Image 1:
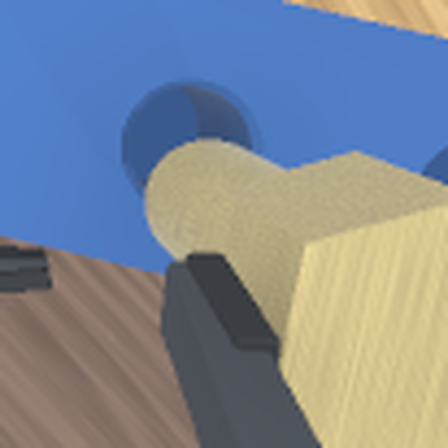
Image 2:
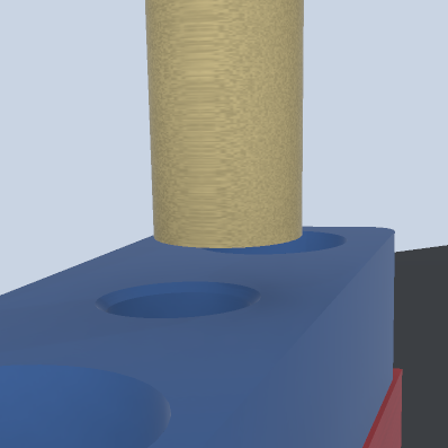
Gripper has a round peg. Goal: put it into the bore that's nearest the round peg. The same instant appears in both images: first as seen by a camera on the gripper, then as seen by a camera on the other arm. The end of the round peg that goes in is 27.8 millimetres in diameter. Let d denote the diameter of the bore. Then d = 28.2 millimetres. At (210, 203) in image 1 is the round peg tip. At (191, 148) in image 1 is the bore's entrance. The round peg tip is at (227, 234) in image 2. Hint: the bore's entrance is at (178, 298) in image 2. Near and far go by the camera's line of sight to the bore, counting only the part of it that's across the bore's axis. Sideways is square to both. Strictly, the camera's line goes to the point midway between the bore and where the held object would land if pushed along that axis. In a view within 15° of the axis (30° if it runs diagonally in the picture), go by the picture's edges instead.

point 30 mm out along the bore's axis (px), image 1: (239, 171)
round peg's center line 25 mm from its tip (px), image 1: (251, 232)
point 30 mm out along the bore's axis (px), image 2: (170, 139)
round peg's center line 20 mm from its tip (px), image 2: (226, 125)
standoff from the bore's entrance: 12 mm
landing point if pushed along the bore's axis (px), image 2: (229, 297)
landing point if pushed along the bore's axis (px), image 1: (192, 192)

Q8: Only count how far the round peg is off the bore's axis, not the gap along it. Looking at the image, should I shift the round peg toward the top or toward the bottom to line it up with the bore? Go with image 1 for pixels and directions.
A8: Shift it toward the top of the image.

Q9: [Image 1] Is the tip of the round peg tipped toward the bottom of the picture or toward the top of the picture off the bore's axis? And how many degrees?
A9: 1° up
